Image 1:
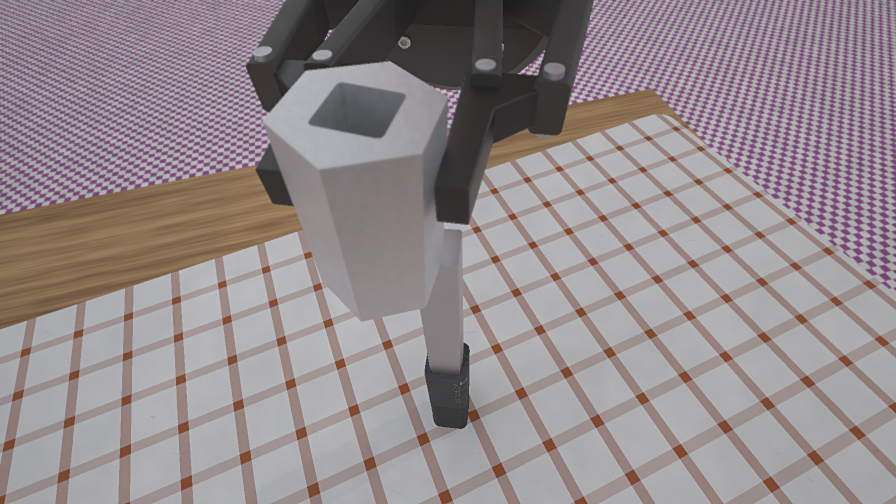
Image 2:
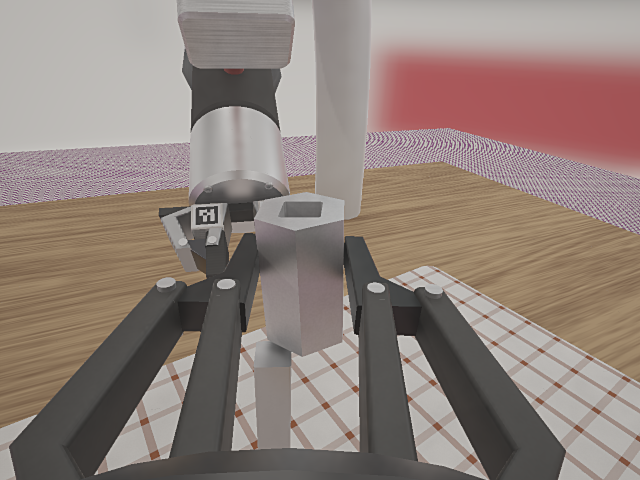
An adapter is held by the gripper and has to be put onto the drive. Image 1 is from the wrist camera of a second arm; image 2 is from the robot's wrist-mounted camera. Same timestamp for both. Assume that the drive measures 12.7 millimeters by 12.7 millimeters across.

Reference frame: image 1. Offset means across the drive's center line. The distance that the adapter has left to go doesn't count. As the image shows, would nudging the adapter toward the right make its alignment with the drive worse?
No
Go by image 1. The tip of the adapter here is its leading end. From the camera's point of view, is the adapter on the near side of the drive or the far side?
The near side.
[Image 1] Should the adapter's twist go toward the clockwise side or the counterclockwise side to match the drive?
counterclockwise
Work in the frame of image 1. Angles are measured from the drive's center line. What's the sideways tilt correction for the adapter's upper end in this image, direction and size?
Left, 3.5°
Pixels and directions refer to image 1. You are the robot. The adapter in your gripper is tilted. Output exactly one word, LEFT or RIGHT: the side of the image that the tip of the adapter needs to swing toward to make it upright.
RIGHT
